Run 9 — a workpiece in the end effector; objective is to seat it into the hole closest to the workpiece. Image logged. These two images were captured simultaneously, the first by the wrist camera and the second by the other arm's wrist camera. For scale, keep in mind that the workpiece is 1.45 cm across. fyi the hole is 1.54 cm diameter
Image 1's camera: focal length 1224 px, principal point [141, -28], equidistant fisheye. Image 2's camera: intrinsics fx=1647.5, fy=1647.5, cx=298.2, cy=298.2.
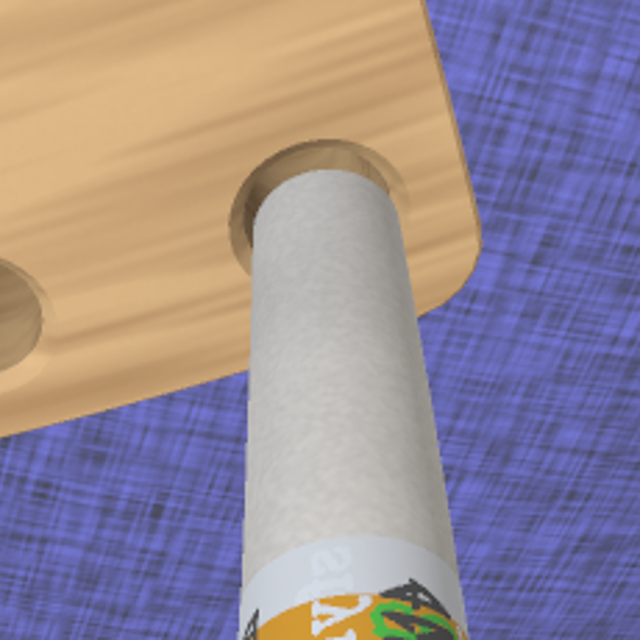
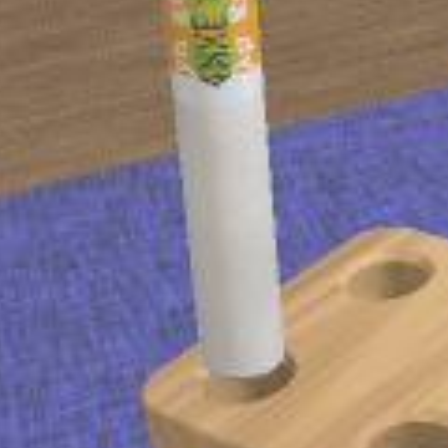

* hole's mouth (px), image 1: [320, 222]
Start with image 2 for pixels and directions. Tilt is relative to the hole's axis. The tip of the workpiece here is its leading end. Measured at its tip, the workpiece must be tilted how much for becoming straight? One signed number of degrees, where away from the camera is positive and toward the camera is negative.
+4°
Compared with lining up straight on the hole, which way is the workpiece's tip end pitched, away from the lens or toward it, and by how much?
Toward the lens, 4°
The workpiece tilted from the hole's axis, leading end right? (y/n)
no
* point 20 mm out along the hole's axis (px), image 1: [356, 333]
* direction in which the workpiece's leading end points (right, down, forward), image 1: [0.09, -0.33, 0.94]
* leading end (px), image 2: [243, 362]
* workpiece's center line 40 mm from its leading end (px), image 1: [346, 512]
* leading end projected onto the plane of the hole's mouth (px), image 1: [321, 214]
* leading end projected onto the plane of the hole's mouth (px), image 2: [246, 376]
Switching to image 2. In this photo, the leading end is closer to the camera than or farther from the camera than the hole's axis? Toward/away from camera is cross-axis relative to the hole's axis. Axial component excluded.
closer
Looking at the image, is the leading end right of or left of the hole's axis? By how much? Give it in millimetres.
right, 0.3 mm
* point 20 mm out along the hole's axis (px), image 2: [223, 276]
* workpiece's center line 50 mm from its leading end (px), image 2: [218, 89]
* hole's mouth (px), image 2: [244, 374]
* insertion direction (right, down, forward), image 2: [0.16, 0.85, 0.51]
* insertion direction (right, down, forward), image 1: [-0.03, -0.30, 0.95]
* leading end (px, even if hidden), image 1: [326, 228]
